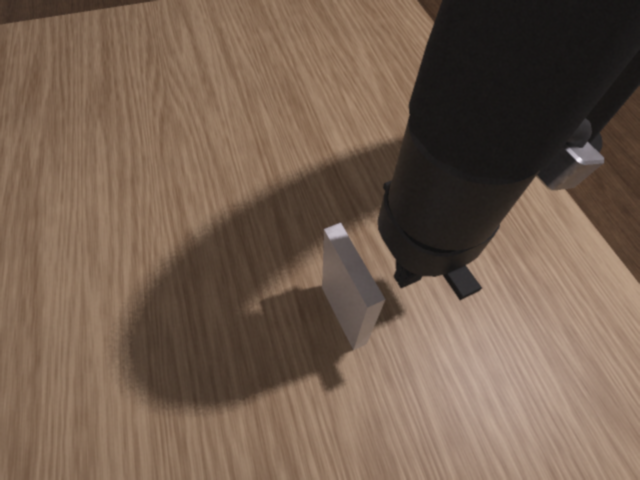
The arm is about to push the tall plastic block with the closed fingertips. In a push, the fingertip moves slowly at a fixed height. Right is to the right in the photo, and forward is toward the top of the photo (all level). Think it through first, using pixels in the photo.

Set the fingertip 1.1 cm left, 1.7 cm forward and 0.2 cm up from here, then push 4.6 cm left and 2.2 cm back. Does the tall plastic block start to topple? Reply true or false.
Center of mass: [347, 292]
Path: [390, 257] to [332, 282]
The push is 7.7 cm up, and the edge of the base is 0.7 cm past the center of mass.
Tipping takes table friction over about 0.1, and most tables have more.
Answer: true
